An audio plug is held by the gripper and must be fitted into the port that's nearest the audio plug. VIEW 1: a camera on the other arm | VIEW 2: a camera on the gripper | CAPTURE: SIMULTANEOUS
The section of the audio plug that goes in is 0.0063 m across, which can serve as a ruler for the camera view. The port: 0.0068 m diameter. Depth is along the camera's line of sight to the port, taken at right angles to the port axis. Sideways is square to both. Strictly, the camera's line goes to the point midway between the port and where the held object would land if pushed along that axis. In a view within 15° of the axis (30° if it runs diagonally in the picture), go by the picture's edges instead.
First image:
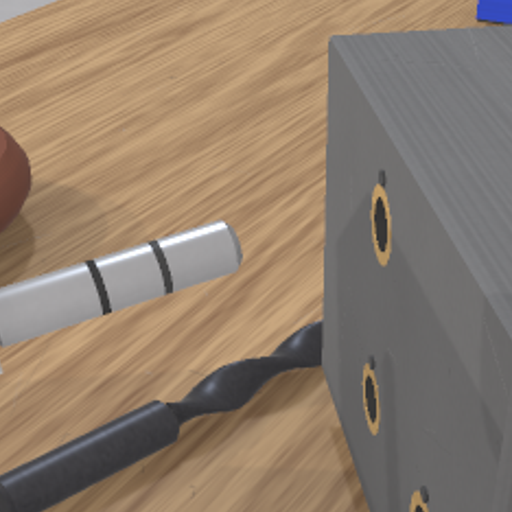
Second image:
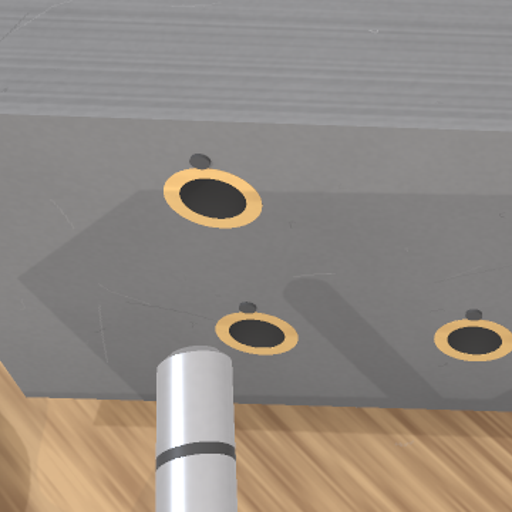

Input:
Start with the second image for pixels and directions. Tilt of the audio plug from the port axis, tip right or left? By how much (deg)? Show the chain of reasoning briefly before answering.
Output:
Tip at [194, 356]
10 mm back along its center line: [196, 468]
If it were straight, that would be at [163, 465]
The difference has a component of 32.8 px right
At about 12.41 px/mm, that's 32.8 / 12.41 = 2.6 mm
Its tail end leans asin(2.6 / 10) = 15° that way, so its tip points left
=> 15° left
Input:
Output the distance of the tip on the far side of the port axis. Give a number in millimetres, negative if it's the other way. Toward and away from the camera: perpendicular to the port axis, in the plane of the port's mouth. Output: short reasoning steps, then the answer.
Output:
The second image: tip at [194, 356], port at [213, 198]
The first image: tip at [235, 243], port at [381, 225]
Let g be the gap along the axis, d the offset away from the second image's camera, and s the offset to the right in the second image
s ≈ 2.6 mm
In the second image it looks 13.9 mm out along the axis: 0.81 g + 0.58 d - 0.01 s = 13.9
In the first image it looks 0.8 mm across the axis (down is positive): 0.66 d + 0.75 s = 0.8
Solving: g = 18.4 mm, d = -1.7 mm
=> -1.7
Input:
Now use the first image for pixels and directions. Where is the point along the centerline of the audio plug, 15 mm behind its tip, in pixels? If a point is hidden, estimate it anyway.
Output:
[114, 282]
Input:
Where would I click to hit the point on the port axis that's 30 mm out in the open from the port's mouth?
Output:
[135, 245]
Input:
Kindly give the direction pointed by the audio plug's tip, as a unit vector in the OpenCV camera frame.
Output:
[0.91, -0.33, 0.24]
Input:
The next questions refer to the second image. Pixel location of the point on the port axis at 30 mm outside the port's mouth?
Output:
[122, 487]
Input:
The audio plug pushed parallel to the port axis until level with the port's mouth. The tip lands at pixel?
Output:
[241, 195]
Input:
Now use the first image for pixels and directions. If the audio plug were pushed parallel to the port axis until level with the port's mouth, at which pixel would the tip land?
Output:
[387, 231]
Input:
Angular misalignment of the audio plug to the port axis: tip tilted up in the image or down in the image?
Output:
Up
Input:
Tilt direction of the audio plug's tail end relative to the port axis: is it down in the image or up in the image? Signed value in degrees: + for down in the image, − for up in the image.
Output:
12
